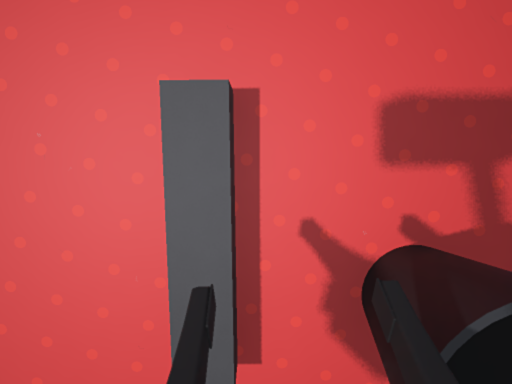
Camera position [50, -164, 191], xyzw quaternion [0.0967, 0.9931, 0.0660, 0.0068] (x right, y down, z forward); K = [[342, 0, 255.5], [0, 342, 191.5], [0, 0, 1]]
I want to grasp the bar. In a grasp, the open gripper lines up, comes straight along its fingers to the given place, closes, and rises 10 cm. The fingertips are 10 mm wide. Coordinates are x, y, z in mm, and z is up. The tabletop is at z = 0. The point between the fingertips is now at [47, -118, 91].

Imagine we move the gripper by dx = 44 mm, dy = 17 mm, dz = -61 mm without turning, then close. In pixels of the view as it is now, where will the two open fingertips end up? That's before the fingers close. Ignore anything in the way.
[149, 290] and [248, 287]

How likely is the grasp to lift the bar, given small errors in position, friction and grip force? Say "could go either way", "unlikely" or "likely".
likely

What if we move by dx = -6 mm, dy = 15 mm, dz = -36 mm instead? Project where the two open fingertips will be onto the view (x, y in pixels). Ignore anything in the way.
[246, 289] and [364, 285]

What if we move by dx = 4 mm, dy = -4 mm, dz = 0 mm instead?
[200, 286] and [359, 280]

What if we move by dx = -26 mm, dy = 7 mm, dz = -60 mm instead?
[285, 245] and [387, 241]

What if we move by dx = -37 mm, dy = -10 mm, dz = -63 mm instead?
[301, 206] and [403, 202]
